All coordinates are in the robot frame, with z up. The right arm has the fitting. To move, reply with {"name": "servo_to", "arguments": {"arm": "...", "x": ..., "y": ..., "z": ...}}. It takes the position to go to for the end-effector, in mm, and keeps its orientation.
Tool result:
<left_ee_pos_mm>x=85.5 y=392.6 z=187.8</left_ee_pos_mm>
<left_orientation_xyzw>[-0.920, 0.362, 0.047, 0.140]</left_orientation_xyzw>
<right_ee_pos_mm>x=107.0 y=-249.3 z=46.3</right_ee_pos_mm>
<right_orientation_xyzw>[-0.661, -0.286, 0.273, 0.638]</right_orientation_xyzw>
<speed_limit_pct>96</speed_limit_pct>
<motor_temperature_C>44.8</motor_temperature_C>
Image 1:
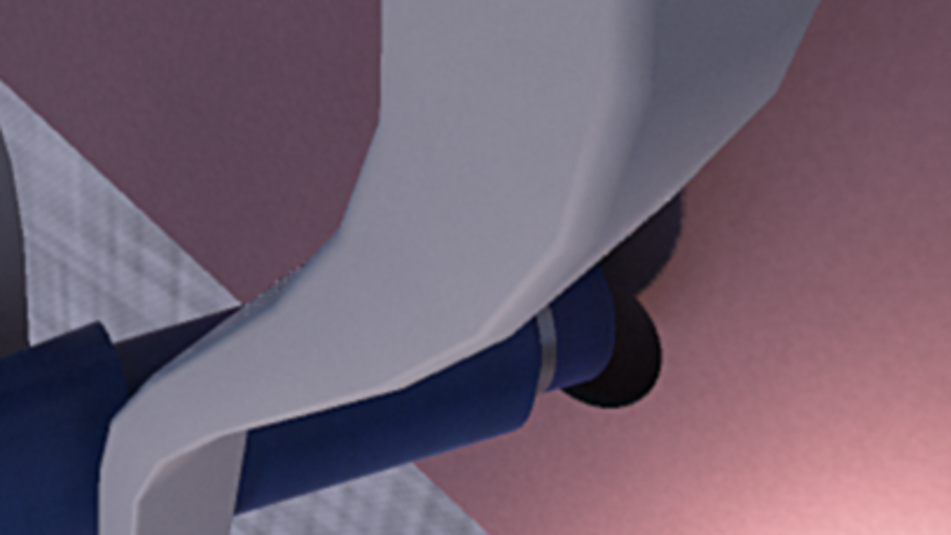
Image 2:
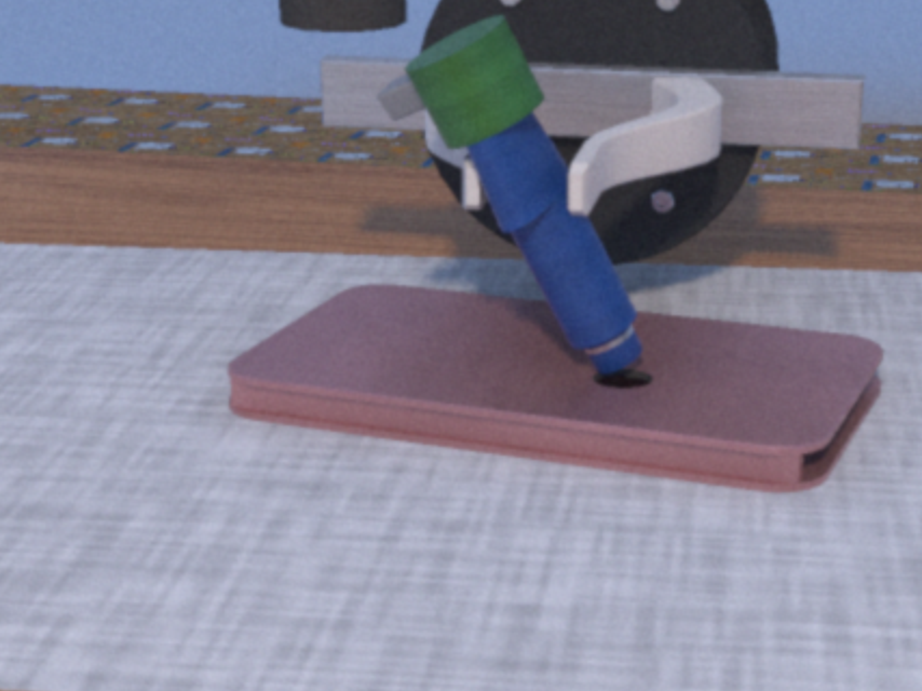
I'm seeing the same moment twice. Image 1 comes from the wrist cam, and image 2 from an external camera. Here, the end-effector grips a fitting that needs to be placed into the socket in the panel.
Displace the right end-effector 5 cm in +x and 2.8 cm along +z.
{"name": "servo_to", "arguments": {"arm": "right", "x": 157.0, "y": -249.3, "z": 74.3}}

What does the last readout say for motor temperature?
44.8 C
